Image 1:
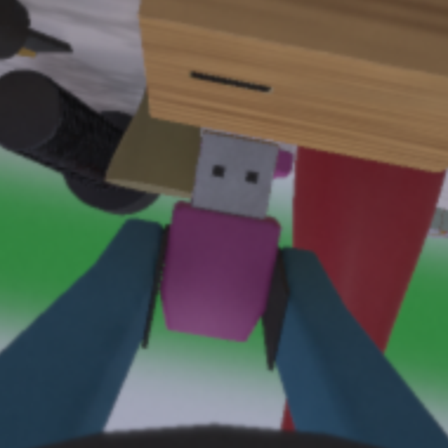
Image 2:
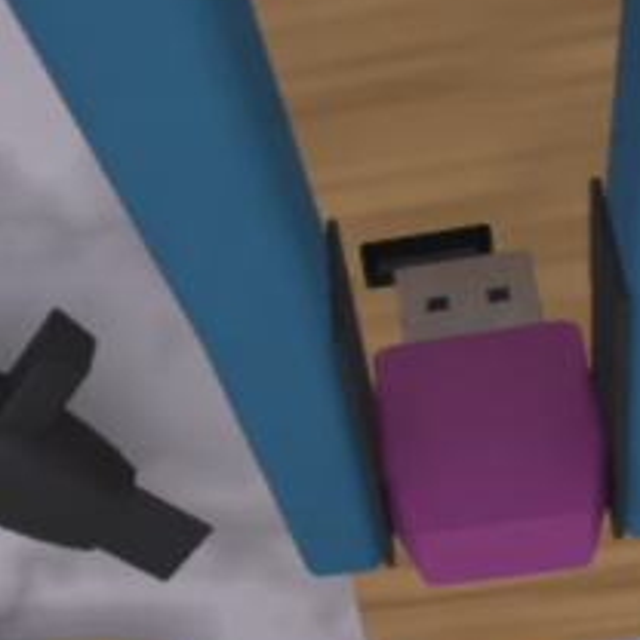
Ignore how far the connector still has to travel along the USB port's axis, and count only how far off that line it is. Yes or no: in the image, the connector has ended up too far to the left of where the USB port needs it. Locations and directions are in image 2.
No
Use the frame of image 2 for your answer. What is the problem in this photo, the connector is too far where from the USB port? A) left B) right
B
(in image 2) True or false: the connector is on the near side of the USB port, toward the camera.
True
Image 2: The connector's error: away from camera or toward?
Toward the camera.
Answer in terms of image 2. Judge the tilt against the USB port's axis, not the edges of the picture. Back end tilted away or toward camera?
away
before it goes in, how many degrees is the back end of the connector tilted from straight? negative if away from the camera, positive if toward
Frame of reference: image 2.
-11.0°
